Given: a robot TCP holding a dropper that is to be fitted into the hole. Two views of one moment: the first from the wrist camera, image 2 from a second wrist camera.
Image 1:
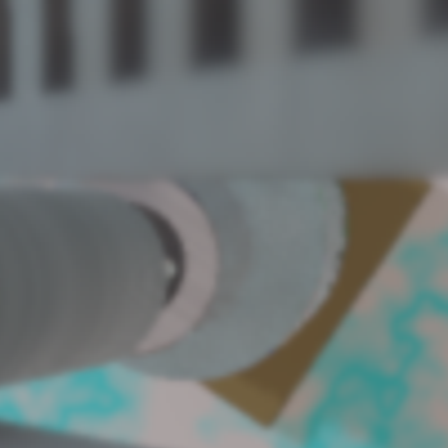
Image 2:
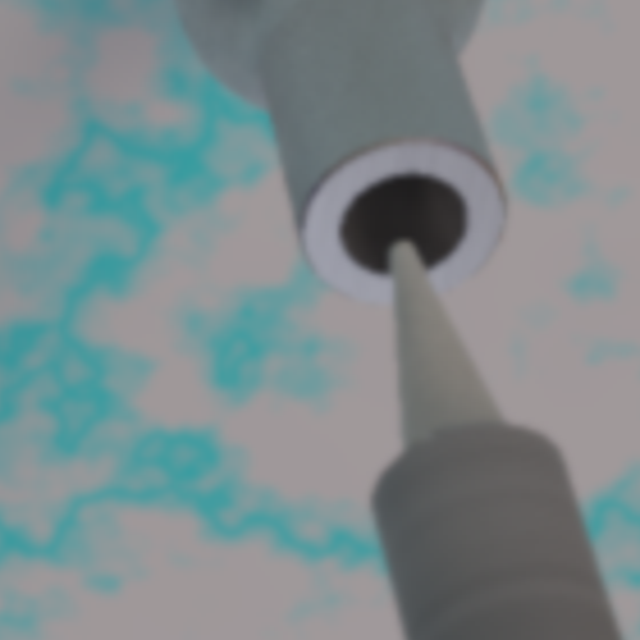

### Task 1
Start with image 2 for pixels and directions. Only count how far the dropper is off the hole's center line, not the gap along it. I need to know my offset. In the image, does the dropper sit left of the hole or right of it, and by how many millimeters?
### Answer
Left of it, 0.7 mm
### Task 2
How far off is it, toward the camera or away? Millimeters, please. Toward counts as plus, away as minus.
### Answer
+4.0 mm
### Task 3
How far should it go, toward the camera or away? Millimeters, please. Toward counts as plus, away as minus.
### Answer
-4.0 mm
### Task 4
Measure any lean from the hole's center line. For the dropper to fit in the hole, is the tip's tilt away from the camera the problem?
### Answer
No
